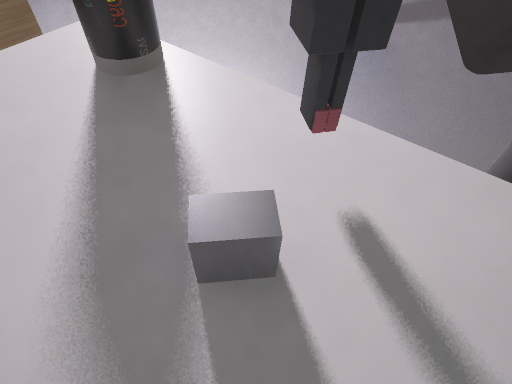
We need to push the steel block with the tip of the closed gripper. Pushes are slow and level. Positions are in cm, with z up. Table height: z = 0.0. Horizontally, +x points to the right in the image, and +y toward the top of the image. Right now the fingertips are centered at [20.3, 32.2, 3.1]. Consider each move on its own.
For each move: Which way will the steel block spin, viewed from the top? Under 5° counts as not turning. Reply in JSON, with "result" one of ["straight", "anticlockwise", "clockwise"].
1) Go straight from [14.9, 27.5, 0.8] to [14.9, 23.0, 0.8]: {"result": "anticlockwise"}
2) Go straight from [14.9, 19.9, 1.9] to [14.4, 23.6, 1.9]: {"result": "clockwise"}
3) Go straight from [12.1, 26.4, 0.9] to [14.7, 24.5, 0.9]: {"result": "anticlockwise"}
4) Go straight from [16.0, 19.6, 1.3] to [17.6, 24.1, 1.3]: {"result": "anticlockwise"}
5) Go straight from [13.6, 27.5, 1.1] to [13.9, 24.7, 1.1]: {"result": "anticlockwise"}
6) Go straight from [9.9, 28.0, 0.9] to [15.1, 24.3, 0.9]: {"result": "anticlockwise"}
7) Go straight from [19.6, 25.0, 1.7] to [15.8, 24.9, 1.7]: {"result": "anticlockwise"}
